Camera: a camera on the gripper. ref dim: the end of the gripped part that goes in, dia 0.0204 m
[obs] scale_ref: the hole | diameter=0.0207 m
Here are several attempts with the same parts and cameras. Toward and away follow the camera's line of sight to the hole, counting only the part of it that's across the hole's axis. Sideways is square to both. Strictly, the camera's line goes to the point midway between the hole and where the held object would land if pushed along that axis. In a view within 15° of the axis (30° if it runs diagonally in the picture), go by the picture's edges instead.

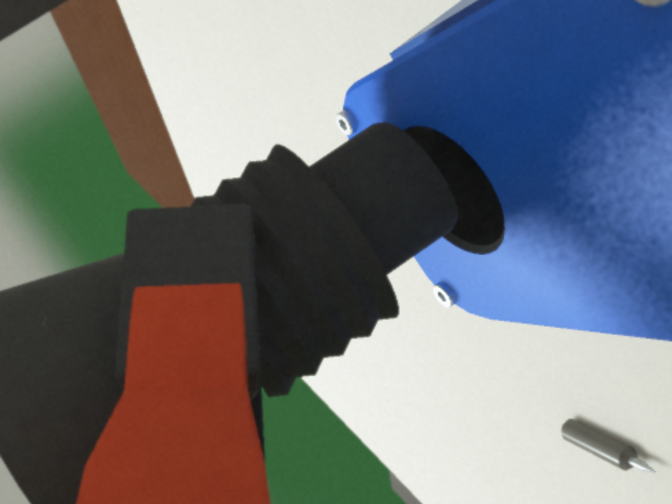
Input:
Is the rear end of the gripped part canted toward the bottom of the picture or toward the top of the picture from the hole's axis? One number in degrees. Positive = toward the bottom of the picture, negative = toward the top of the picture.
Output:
2
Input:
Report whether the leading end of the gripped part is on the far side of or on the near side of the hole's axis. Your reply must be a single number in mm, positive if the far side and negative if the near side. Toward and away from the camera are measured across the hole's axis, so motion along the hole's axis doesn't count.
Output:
1.7
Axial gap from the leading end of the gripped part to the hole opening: 1.8 mm

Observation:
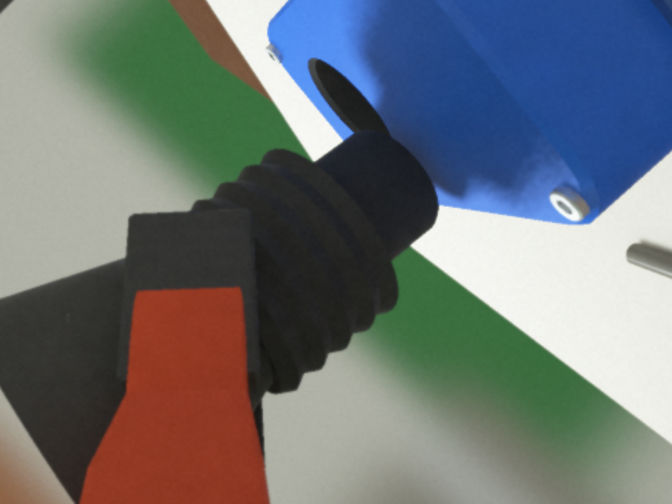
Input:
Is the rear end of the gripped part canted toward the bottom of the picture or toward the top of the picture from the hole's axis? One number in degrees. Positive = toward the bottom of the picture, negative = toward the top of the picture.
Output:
-4
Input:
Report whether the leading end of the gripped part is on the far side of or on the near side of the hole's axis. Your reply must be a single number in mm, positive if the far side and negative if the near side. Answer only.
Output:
-6.6
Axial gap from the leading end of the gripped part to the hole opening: 4.6 mm

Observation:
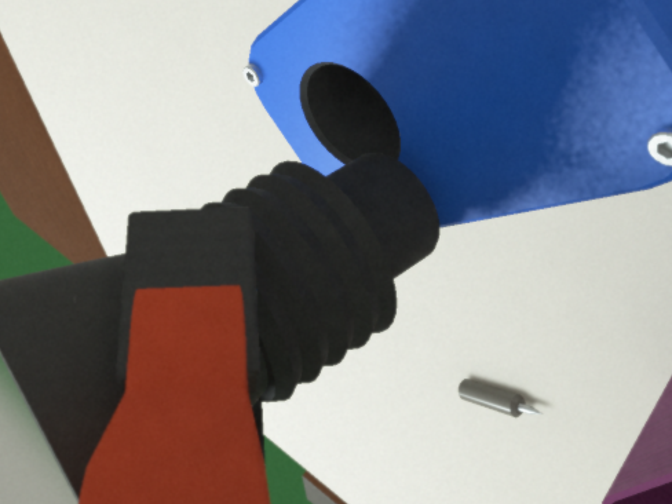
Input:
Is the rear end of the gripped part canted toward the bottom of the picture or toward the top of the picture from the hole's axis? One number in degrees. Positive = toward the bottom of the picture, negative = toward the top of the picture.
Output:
-8
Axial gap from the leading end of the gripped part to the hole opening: 1.9 mm

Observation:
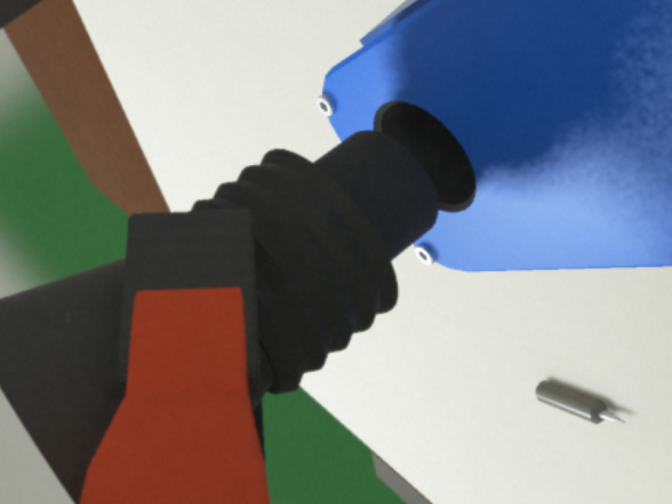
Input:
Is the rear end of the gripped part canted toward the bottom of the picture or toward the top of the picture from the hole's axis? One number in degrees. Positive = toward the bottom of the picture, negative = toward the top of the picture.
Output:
0
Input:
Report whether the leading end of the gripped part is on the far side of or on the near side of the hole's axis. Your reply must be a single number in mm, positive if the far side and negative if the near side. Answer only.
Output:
0.0
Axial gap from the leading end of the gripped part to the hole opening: 6.9 mm

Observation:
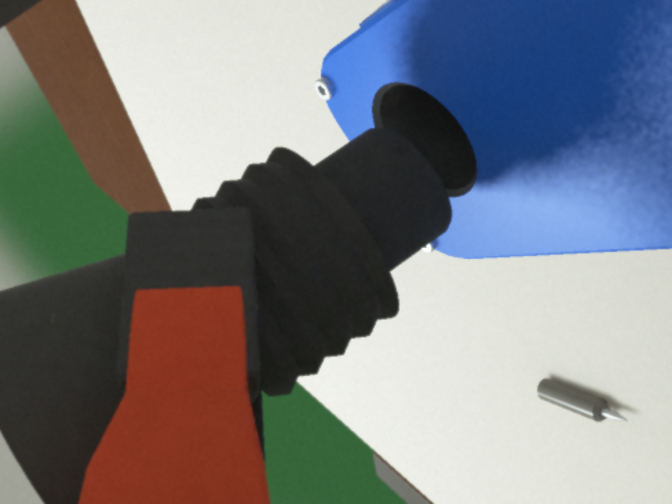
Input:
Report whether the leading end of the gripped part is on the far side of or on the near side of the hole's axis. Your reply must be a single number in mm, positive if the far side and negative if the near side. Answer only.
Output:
-1.8
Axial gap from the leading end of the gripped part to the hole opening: 7.4 mm

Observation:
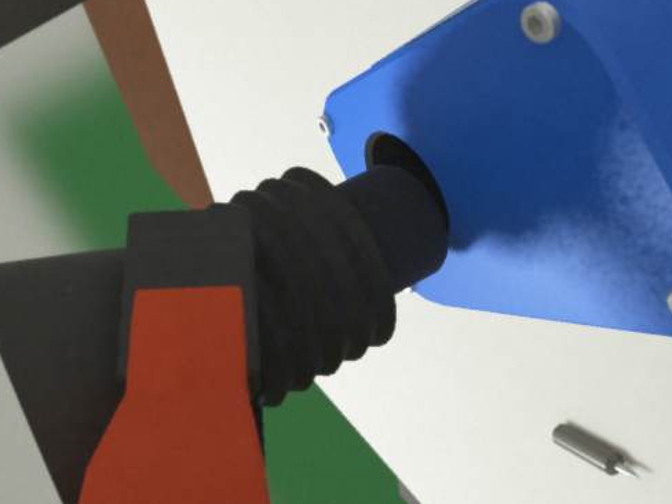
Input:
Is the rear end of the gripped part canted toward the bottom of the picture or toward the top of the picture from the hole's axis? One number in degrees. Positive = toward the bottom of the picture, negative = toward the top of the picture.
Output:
-2
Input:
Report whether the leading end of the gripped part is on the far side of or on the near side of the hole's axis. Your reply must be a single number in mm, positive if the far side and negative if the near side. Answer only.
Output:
-2.3
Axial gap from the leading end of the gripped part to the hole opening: 3.5 mm

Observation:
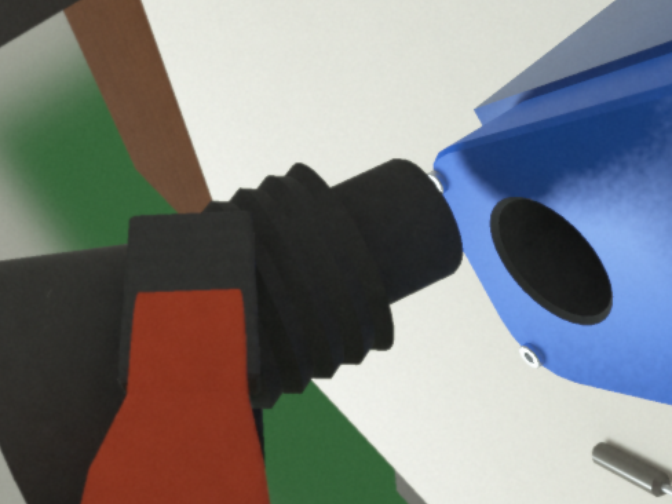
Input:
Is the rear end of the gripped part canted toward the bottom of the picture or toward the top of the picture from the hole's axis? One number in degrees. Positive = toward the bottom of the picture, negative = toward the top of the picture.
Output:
-7
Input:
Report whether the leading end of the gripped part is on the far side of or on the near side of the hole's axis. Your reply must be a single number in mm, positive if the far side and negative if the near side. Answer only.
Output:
2.1
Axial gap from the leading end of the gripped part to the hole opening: 10.8 mm

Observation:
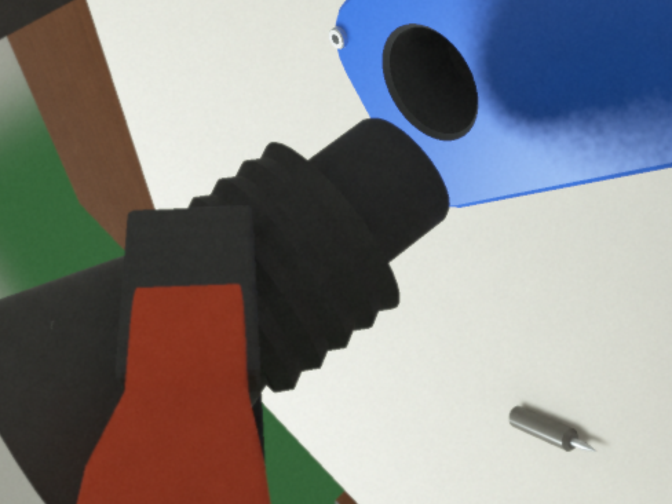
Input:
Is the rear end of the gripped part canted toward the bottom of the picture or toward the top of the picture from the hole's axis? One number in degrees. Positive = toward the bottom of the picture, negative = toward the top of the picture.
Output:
6
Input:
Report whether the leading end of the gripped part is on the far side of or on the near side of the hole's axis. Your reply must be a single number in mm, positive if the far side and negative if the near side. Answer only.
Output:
-5.9
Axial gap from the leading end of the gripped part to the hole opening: 16.9 mm
